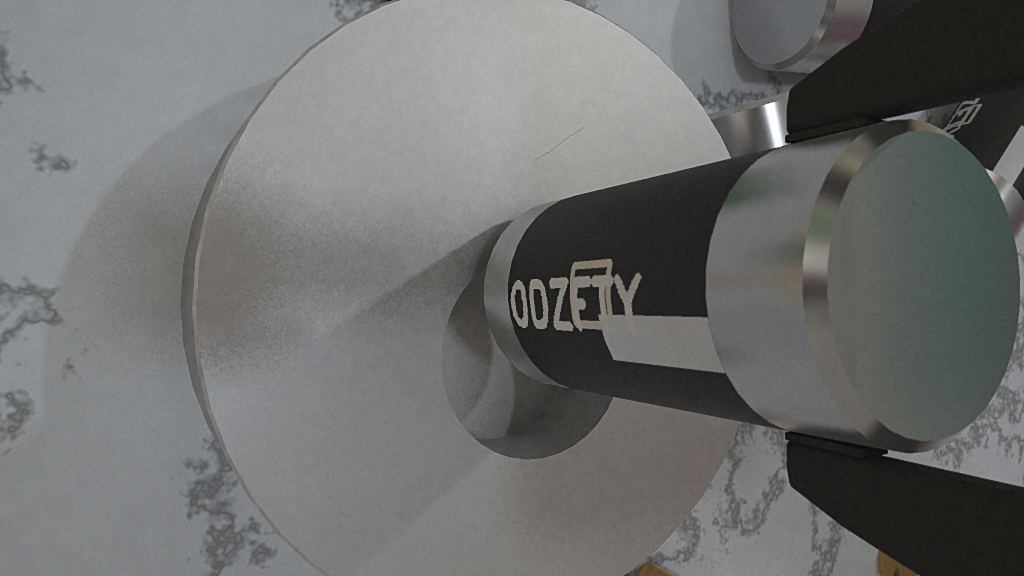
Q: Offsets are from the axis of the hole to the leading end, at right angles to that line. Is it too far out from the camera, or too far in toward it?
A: Too far out from the camera, 1.6 mm.

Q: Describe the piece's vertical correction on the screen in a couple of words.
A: Move it down

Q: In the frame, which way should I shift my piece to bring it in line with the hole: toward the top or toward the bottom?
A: bottom

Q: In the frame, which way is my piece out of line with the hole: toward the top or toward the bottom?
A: top
